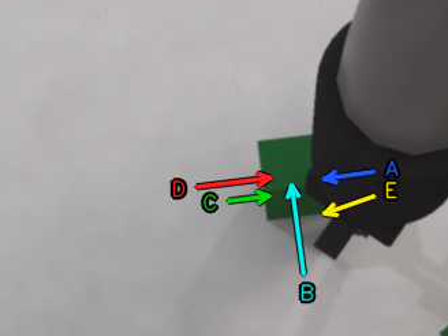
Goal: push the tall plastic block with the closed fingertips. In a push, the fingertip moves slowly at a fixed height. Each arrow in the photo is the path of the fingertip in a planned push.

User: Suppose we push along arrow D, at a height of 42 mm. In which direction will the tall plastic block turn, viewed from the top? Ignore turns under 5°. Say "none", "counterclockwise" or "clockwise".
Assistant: none
